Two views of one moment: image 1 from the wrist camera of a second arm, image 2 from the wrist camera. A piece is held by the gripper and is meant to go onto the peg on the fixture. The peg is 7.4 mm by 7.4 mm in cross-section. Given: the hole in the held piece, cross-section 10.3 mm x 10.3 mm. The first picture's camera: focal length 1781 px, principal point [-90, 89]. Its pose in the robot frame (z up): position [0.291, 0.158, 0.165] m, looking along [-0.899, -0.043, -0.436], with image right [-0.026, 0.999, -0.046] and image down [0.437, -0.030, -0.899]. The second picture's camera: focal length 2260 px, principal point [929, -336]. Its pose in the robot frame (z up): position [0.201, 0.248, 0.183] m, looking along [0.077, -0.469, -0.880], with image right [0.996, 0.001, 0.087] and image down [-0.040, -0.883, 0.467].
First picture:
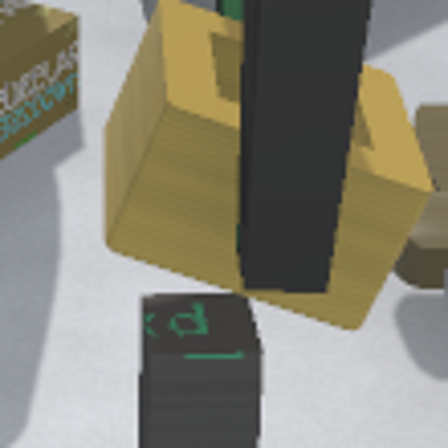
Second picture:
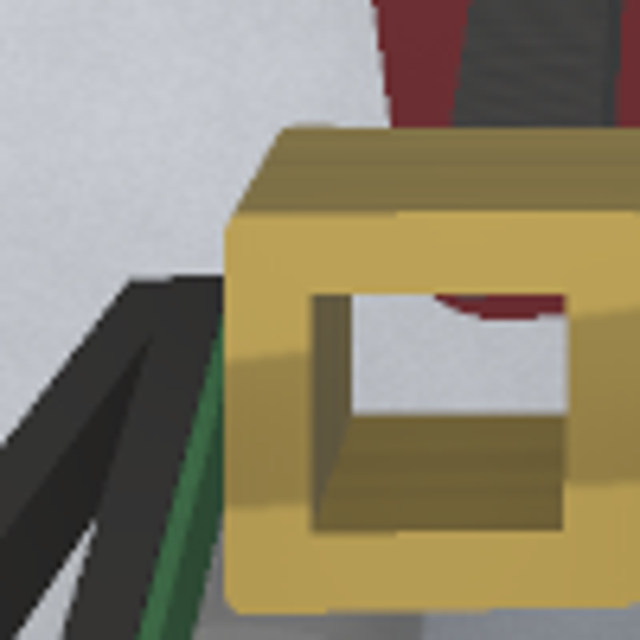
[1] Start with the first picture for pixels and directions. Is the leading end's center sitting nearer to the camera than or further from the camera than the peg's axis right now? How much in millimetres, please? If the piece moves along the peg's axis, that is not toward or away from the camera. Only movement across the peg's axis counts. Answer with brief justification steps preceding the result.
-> The first picture: leading end at [223, 226], peg at [200, 322]
The second picture: leading end at [467, 305], peg at [526, 236]
Let g be the gap along the axis, d the offset away from the first picture's camera, and s the offset to the right in the first picture
s ≈ 1.3 mm
In the first picture it looks 6.5 mm out along the axis: 0.84 g + 0.55 d = 6.5
In the second picture it looks -2.3 mm across the axis (right is positive): -1.0 d - 0.02 s = -2.3
Solving: g = 6.2 mm, d = 2.3 mm
Answer: Further, 2.3 mm
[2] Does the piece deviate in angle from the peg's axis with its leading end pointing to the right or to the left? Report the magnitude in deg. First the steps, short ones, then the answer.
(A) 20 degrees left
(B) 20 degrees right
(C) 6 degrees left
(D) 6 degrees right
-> Leading end at [223, 226]
10 mm back along its center line: [282, 100]
If it were straight, that would be at [228, 92]
The difference has a component of 54.9 px to the right
At about 15.73 px/mm, that's 54.9 / 15.73 = 3.5 mm
Its rear end leans asin(3.5 / 10) = 20° that way, so its leading end points to the left
Answer: A
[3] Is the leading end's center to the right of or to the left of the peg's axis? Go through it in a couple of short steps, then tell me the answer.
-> Leading end at [223, 226], peg at [200, 322]
Gap along the axis ≈ 6.3 mm
Pushed straight on, it lands at [220, 305]
Its miss has a component of 19.8 px to the right
Scale that way ≈ 14.88 px/mm
Offset = 19.8 / 14.88 = 1.3 mm
Answer: Right
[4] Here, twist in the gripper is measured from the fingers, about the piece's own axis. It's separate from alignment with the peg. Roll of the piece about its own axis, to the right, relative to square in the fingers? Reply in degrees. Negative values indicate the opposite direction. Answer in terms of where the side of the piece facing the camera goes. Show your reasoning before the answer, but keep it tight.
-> Across its leading end, its midline runs from [102, 185] to [343, 266]
Square in the fingers, that would run from [102, 185] to [343, 265]
So it's rolled about 0°
Answer: 0
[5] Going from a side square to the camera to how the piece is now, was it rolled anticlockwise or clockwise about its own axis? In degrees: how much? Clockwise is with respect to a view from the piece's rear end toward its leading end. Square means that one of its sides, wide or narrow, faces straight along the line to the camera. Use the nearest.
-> Anticlockwise, 16 degrees
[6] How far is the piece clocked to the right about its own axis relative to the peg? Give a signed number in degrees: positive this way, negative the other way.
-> -4
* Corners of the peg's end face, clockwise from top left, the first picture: [140, 294], [247, 291], [263, 352], [150, 355]
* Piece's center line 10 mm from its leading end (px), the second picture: [442, 403]
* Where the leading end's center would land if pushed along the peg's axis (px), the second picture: [479, 212]
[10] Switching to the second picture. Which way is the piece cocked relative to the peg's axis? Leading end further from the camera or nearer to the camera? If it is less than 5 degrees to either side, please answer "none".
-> Further
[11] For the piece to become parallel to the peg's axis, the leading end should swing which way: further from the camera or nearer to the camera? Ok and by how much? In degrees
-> Nearer, 20 degrees
